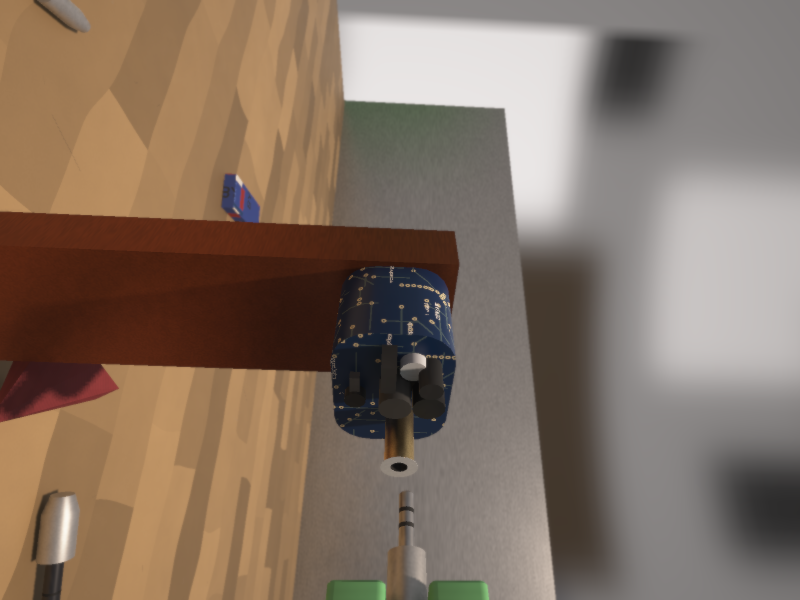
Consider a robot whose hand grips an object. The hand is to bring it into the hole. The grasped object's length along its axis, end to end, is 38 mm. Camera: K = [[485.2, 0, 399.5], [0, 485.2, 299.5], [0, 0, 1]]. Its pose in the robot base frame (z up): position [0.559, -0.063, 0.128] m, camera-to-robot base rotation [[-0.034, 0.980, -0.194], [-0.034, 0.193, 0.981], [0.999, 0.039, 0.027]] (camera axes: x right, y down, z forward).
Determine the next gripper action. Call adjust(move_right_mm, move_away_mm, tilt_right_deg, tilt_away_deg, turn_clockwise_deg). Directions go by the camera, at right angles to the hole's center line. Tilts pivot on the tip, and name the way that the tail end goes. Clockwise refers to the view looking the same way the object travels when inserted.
adjust(-1.7, -9.2, 0, 0, 0)
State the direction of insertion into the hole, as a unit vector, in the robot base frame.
[-0.79, 0.62, 0.00]
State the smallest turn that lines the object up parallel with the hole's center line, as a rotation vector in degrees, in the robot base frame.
[0, 0, 0]
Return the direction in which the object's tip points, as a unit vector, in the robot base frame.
[-0.79, 0.62, 0.00]
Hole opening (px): (399, 467)
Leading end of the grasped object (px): (406, 492)
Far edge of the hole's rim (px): (399, 471)
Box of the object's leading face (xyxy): [401, 490, 411, 495]
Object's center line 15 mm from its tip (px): (406, 558)
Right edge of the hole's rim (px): (407, 467)
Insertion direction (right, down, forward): [0.01, -0.65, 0.76]
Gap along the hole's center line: 1.5 mm
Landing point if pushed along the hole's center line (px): (406, 487)
